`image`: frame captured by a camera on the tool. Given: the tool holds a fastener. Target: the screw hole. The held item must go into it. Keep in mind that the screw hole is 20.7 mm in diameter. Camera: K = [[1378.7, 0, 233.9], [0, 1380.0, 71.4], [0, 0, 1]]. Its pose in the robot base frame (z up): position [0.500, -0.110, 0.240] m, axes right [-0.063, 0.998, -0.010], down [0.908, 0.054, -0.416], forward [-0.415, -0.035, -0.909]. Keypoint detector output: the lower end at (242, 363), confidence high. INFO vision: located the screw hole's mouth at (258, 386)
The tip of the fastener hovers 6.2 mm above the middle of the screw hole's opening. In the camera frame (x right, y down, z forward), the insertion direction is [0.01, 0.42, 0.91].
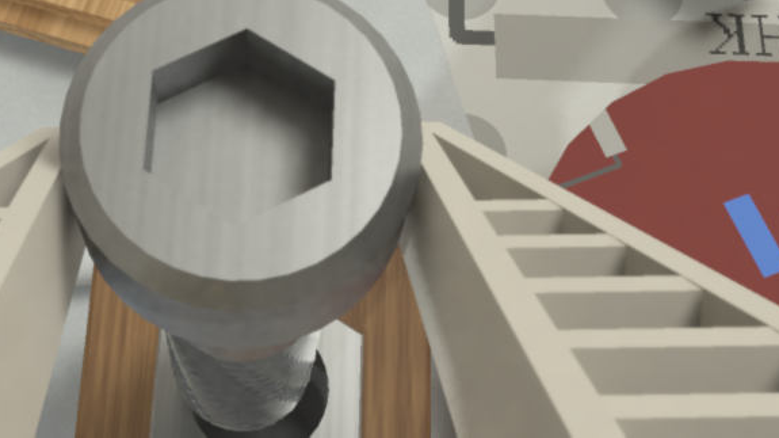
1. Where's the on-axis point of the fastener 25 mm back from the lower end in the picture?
(242, 318)

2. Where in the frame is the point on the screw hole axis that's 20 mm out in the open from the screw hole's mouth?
(258, 355)

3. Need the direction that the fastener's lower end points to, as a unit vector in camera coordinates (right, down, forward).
[0.01, 0.42, 0.91]

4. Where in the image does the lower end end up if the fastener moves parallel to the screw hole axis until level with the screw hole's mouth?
(243, 372)

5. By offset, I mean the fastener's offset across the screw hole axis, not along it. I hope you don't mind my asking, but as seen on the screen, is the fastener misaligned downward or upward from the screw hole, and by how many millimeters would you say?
Upward, 2.0 mm

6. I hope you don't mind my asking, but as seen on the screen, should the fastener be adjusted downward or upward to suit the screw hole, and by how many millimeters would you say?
Downward, 2.0 mm

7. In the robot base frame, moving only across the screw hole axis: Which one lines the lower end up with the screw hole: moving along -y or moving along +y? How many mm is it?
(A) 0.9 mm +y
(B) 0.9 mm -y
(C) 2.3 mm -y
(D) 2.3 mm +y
D

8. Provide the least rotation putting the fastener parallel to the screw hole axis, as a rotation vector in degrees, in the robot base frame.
[0, 0, 0]

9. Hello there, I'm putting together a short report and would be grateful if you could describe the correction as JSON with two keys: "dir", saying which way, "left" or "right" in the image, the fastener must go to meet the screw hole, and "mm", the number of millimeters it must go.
{"dir": "right", "mm": 2.2}

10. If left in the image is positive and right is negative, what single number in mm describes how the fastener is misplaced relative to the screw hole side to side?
+2.2 mm

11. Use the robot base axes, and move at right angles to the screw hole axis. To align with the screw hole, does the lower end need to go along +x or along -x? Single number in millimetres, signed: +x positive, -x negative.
1.9

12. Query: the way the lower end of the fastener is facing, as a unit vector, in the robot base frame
[0.00, 0.00, -1.00]
